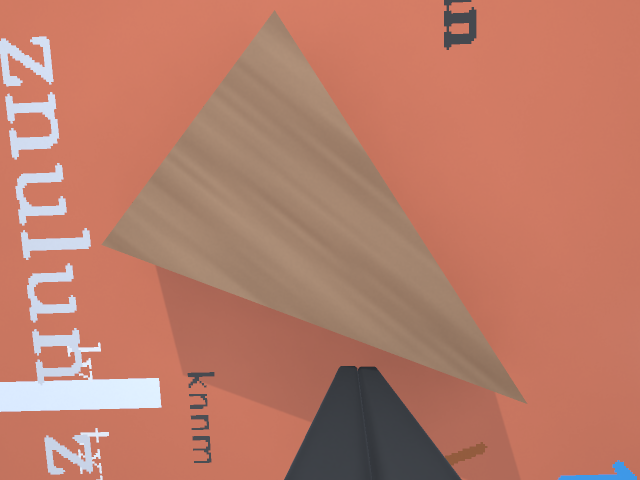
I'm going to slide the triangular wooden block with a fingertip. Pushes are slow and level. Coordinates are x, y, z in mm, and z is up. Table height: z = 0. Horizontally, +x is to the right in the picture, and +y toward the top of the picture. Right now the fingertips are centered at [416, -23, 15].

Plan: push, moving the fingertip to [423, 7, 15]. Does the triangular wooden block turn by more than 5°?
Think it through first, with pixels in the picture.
The push goes from [357, 376] to [382, 273].
In the picture, it goes mostly up.
The center of mass is at [306, 223].
The push's line passes right of the center of mass.
Pushing up, right of the center of mass, turns it counterclockwise.
Answer: Yes

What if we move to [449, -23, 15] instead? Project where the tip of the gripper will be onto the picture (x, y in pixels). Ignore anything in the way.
[474, 377]

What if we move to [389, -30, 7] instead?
[265, 385]

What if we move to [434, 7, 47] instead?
[465, 305]
